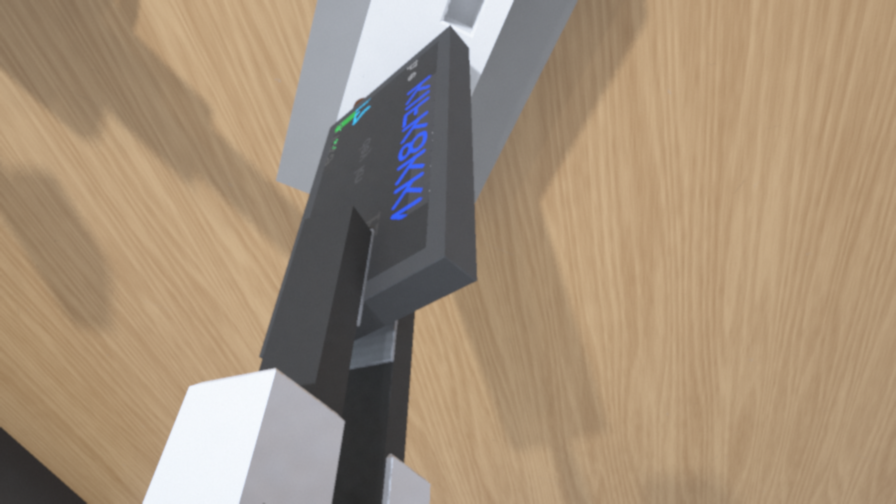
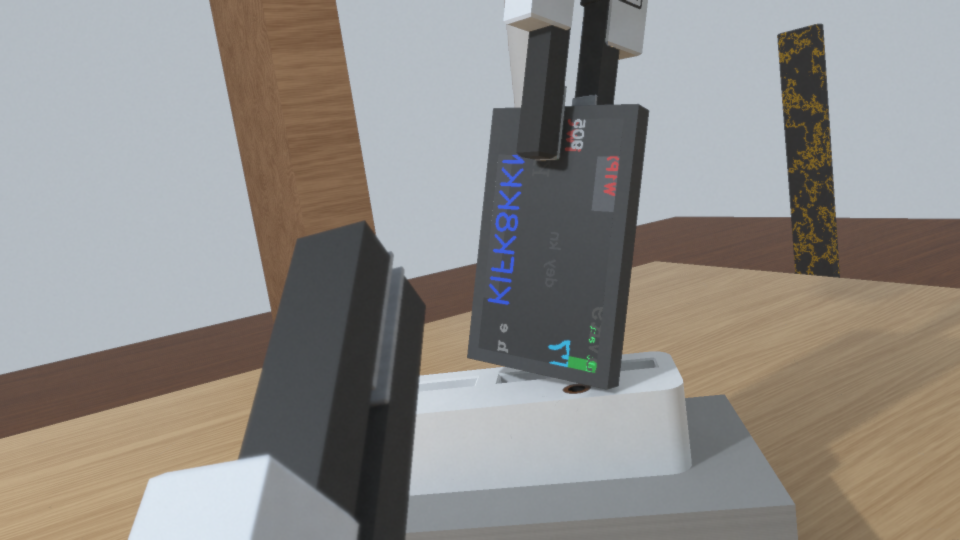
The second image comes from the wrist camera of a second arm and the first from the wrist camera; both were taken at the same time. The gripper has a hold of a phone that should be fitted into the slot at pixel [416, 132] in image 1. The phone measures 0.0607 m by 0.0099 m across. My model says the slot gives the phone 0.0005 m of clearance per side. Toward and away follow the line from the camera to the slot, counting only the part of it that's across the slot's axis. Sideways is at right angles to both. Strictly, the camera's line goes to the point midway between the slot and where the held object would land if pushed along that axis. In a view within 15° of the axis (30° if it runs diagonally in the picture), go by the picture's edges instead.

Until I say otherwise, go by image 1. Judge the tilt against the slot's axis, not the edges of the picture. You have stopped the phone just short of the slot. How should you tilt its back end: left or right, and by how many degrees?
Left, 10°
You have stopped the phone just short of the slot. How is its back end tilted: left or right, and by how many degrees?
Right, 10°
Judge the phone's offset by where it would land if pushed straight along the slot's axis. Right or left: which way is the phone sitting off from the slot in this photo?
left
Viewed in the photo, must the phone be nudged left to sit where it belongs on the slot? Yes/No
No
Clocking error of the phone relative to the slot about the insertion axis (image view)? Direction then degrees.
CW 28 deg
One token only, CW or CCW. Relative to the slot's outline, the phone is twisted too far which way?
CW
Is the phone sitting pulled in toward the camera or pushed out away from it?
Pulled in toward the camera, 12 mm.
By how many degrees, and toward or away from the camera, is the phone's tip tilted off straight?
13 degrees, toward the camera.
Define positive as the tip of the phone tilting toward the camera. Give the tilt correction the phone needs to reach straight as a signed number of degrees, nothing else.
-13
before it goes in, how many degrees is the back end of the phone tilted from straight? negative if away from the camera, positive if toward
-13°
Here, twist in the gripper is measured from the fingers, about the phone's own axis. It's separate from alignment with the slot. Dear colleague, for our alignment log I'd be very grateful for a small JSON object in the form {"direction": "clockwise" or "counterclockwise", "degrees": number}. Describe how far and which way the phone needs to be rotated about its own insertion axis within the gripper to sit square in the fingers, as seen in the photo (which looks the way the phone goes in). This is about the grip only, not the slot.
{"direction": "clockwise", "degrees": 19}
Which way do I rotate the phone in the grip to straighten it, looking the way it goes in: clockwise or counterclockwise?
clockwise
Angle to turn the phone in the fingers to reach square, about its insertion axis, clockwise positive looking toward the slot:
+19°
